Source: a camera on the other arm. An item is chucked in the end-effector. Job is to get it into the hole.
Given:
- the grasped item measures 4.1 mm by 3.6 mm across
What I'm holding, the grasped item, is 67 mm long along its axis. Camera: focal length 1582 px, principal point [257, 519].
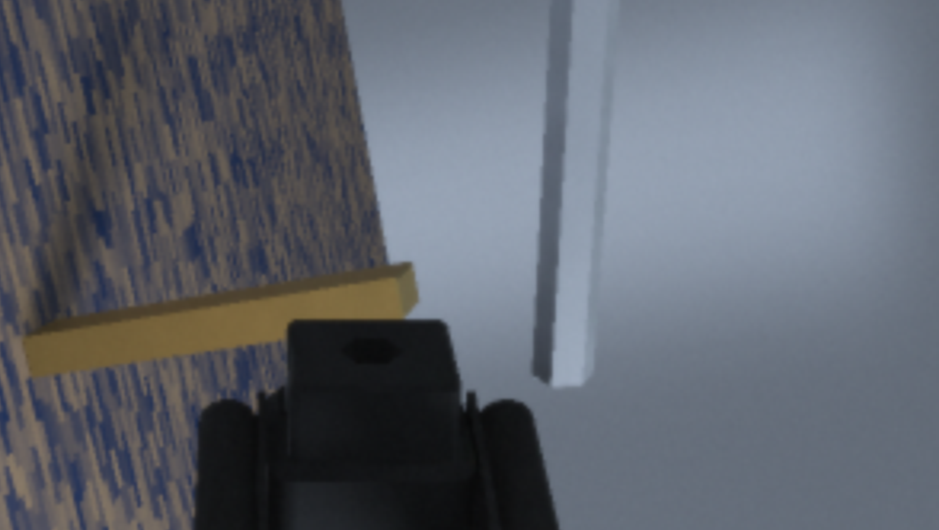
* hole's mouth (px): [371, 350]
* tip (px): [562, 377]
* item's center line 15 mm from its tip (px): [575, 161]
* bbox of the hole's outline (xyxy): [341, 338, 401, 363]
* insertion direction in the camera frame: [0.00, 0.84, 0.54]
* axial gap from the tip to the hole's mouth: 2.3 mm
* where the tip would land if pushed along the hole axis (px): [558, 407]
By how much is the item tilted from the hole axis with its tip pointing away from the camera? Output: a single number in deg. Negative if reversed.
-2
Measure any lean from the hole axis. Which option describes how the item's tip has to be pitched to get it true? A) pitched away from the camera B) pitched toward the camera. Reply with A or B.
A
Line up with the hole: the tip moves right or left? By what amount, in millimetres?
13.5 mm left
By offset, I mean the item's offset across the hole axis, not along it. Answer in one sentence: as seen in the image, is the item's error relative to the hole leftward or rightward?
Its error is rightward.
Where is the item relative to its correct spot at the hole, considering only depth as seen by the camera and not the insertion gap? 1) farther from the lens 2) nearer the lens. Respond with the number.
2
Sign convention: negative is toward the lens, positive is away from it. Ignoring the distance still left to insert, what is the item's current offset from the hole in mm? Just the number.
-6.8
